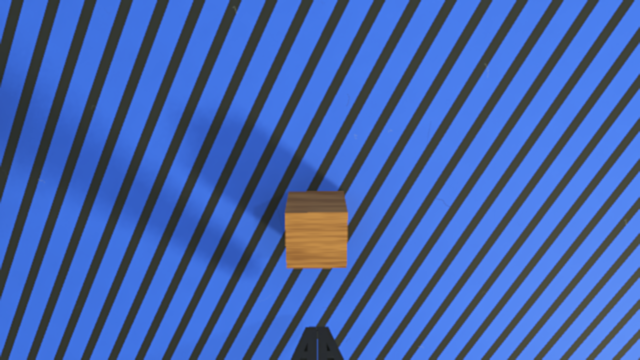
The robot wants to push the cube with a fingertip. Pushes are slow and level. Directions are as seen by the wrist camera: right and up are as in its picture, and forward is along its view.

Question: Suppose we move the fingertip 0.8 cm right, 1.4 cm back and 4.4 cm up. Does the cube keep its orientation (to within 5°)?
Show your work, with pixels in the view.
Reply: The push goes from [317, 335] to [338, 232].
In the view, it goes mostly up.
The center of mass is at [316, 228]. Projected to the push's height, it's at [316, 235].
The push's line passes right of the center of mass.
Pushing up, right of the center of mass, turns it counterclockwise.
Answer: No.
